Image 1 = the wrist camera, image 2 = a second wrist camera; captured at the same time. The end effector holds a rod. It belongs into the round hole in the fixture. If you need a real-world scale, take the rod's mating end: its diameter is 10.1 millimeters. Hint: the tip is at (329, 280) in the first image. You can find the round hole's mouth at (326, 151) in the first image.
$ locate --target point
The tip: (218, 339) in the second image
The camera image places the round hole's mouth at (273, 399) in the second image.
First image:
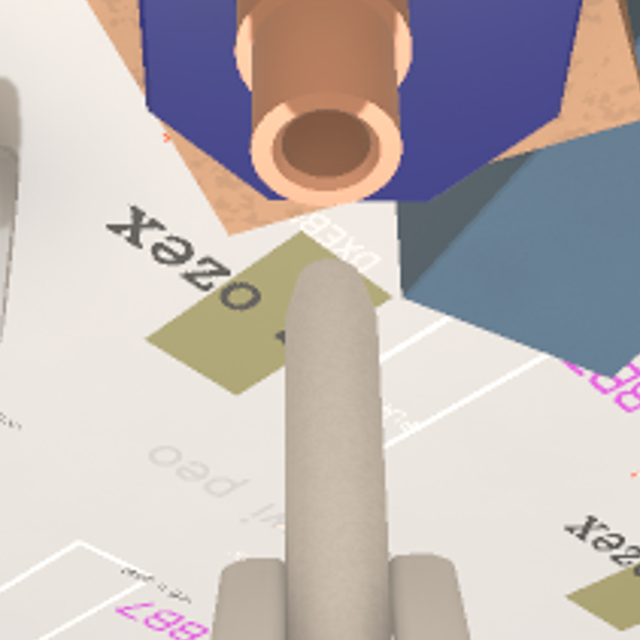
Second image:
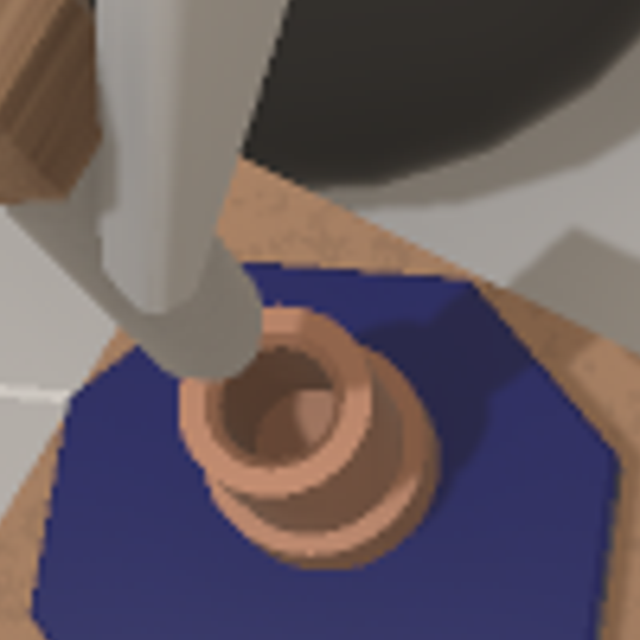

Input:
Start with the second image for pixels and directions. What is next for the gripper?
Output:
It's lined up and straight, so push it straight in.
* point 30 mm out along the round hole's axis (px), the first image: (331, 348)
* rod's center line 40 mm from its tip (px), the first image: (338, 591)
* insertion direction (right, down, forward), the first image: [-0.02, -0.83, 0.55]
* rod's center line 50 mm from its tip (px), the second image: (28, 118)
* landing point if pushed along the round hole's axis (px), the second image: (272, 400)
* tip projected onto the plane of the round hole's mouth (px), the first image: (326, 152)
